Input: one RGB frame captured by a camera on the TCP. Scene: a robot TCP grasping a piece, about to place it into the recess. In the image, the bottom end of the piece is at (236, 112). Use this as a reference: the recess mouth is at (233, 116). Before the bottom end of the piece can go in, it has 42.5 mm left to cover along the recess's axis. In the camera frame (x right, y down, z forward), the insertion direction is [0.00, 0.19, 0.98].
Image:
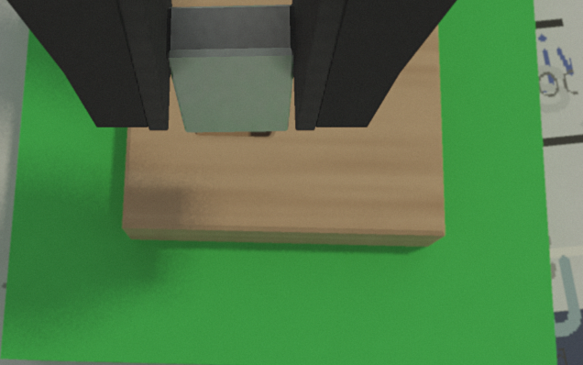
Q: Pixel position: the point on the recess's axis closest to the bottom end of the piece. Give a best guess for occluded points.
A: (232, 11)

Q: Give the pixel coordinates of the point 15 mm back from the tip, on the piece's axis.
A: (232, 58)

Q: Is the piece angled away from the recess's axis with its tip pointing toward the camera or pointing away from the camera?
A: Toward

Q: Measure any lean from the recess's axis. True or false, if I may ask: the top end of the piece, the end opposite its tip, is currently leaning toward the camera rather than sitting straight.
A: False

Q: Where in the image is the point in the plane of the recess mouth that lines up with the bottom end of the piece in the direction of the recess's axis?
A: (235, 189)

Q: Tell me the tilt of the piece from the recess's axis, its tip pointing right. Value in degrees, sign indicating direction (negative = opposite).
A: 2

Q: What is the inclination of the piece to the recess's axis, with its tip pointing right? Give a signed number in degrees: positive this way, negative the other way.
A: 2

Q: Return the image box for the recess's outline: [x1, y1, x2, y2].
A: [193, 96, 272, 136]

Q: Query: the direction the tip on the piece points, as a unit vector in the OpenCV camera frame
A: [0.04, 0.26, 0.96]

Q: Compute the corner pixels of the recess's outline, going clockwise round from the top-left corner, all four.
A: (194, 96), (272, 98), (272, 136), (193, 134)

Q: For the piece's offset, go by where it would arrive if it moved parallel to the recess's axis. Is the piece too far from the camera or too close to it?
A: Too close to the camera, by 15.5 mm.

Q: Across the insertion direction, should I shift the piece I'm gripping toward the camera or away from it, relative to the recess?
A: I should shift it away from the camera.

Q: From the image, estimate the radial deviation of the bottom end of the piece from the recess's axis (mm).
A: 15.5
